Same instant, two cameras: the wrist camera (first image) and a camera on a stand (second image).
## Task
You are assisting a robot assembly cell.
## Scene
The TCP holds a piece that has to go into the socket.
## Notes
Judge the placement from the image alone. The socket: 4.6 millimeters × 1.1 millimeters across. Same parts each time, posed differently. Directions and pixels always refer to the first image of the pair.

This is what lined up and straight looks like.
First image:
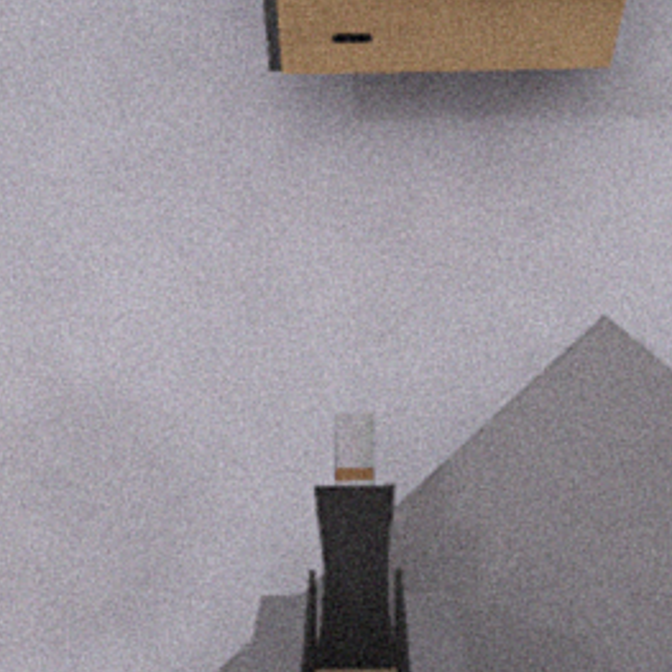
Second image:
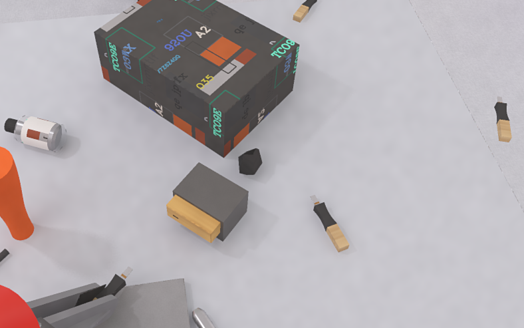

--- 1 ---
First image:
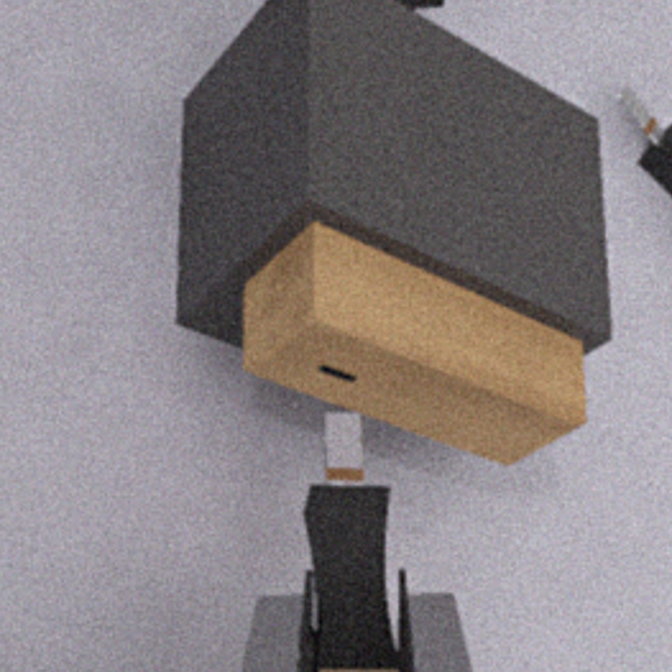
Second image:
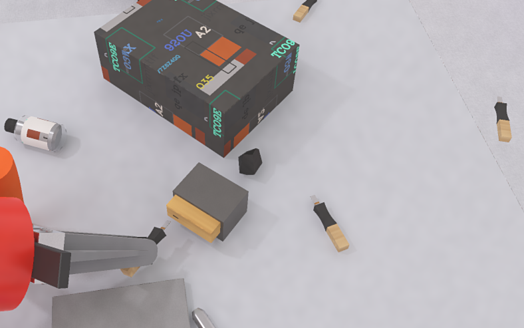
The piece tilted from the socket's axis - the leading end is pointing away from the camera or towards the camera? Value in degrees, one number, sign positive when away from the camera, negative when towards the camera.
-0.1
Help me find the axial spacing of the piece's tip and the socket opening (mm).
6.4 mm

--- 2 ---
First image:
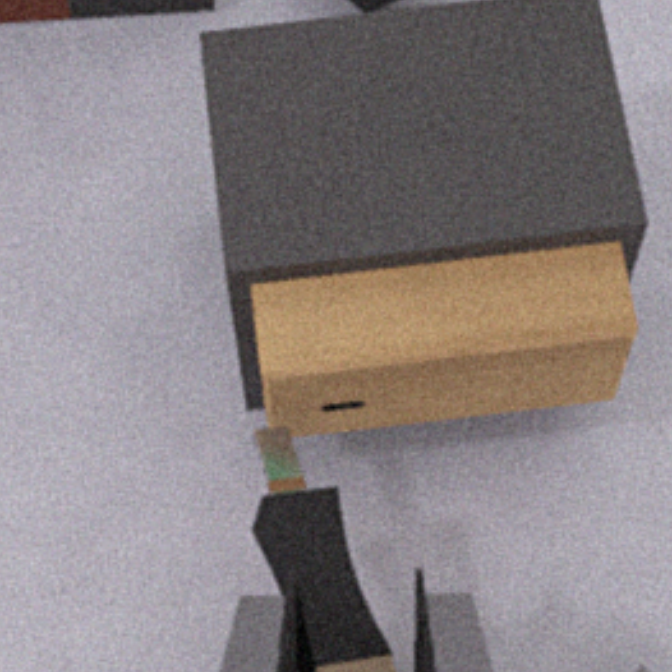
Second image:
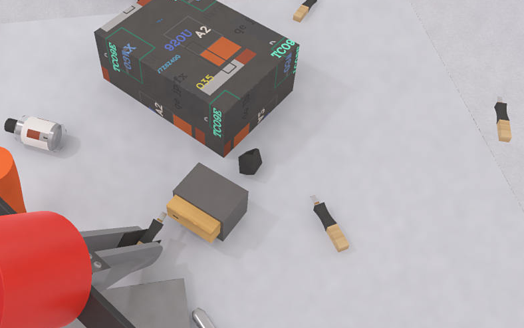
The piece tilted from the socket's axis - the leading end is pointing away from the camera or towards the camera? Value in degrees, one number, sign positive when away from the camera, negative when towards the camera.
1.8
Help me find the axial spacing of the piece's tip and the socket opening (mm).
2.2 mm

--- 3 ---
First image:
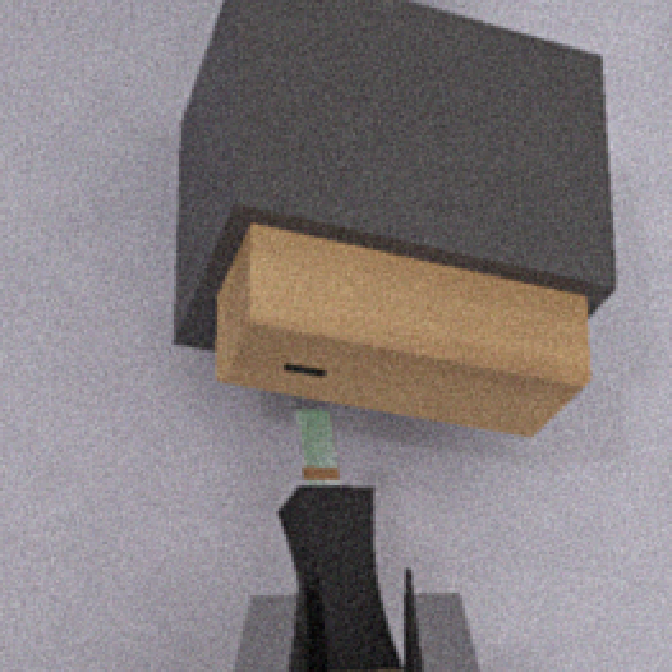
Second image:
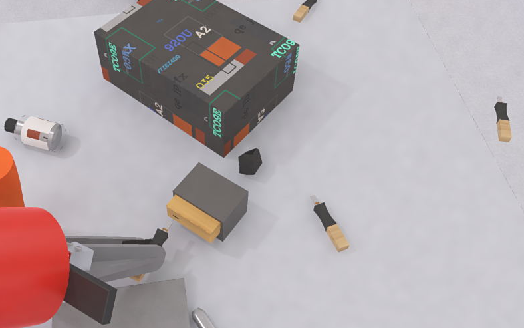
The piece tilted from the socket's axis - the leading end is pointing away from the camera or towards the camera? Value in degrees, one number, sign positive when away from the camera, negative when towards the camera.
-3.1
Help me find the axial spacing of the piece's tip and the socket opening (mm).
6.4 mm
